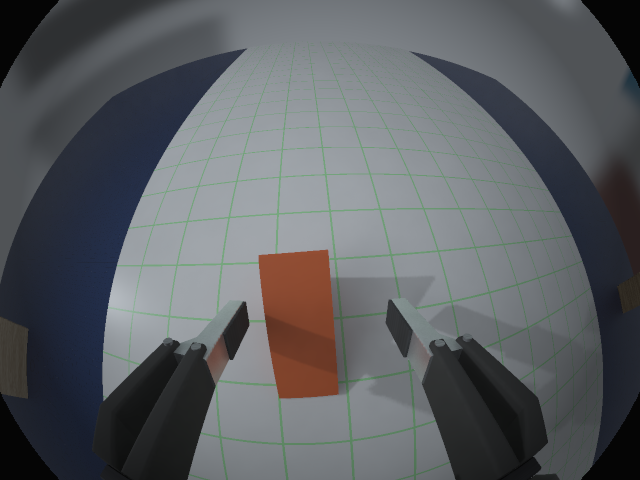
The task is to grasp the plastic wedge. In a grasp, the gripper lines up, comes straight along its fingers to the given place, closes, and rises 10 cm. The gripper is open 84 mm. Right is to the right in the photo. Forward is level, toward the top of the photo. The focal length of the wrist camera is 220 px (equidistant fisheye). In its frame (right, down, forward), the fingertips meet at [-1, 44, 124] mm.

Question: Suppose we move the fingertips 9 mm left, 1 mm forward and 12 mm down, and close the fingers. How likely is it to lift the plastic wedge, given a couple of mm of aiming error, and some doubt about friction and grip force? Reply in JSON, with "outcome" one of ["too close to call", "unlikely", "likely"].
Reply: {"outcome": "likely"}

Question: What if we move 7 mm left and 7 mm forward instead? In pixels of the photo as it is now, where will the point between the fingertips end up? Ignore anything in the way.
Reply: [304, 303]

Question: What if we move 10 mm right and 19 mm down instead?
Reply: [332, 319]

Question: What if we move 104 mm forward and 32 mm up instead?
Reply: [318, 151]

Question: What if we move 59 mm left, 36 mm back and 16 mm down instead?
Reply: [227, 365]
